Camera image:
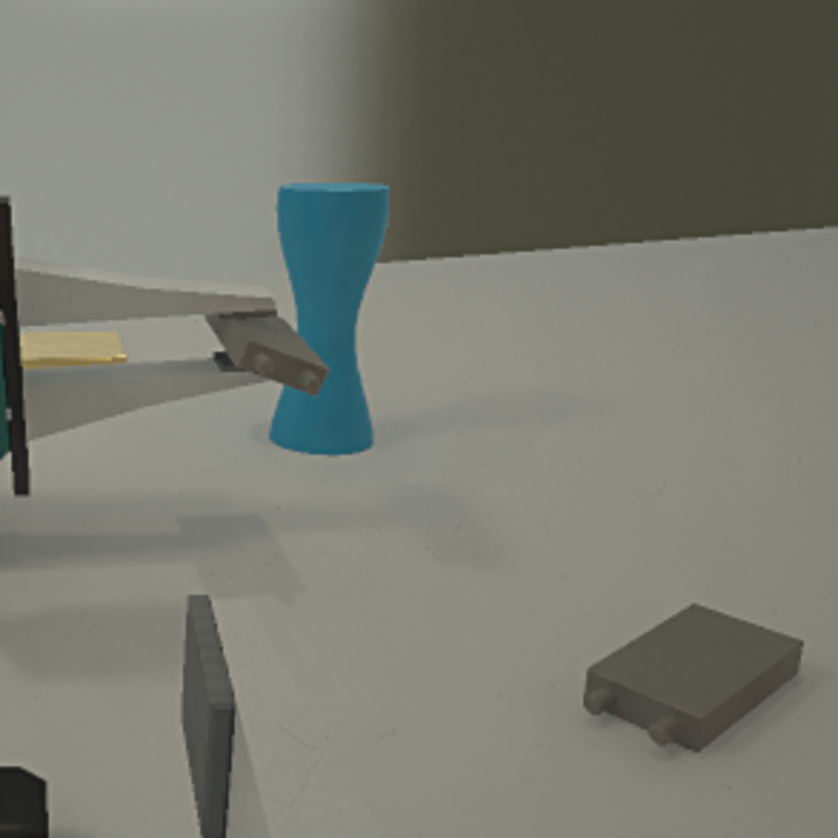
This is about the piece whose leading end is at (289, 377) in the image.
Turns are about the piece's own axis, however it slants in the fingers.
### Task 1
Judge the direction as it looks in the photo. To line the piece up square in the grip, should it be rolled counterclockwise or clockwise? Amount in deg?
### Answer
counterclockwise, 24.3°
